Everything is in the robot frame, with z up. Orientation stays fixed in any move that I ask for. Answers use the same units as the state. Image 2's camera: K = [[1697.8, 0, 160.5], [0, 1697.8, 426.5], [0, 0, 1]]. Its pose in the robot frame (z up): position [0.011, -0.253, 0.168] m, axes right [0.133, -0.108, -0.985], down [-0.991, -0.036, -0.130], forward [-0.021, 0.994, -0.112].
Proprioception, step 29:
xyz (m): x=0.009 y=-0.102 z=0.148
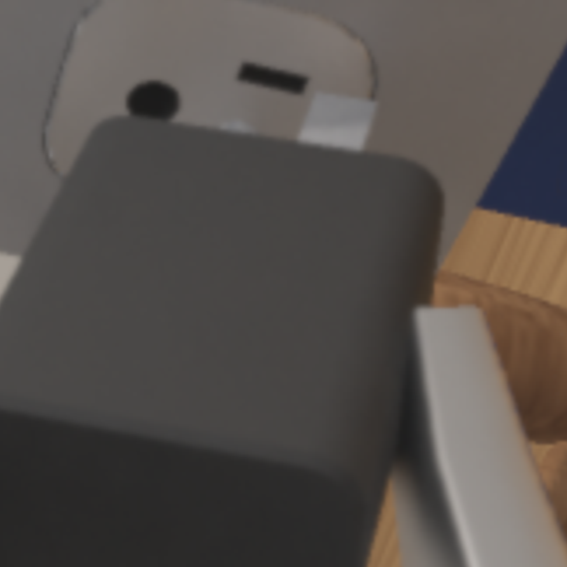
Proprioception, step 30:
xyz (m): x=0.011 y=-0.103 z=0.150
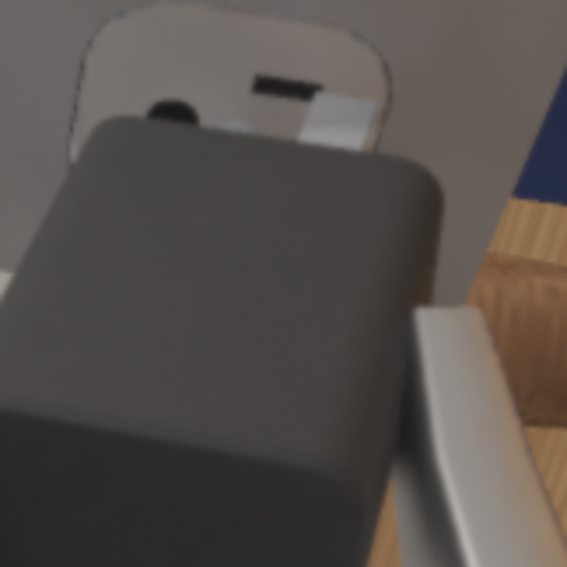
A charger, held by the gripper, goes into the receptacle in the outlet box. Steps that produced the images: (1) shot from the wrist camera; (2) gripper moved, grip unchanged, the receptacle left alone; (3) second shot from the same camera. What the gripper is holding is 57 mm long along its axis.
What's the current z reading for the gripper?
0.150 m
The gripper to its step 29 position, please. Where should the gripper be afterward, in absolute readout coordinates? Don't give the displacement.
x=0.009 y=-0.102 z=0.148
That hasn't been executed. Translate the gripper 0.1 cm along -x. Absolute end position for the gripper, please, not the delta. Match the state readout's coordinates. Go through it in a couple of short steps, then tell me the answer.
Now at x=0.011 y=-0.103 z=0.150
Move by x=-0.001 y=0.000 z=0.000
x: 0.011 - 0.001 = 0.010
y: -0.103 + 0.000 = -0.103
z: 0.150 + 0.000 = 0.150
Final answer: x=0.010 y=-0.103 z=0.150
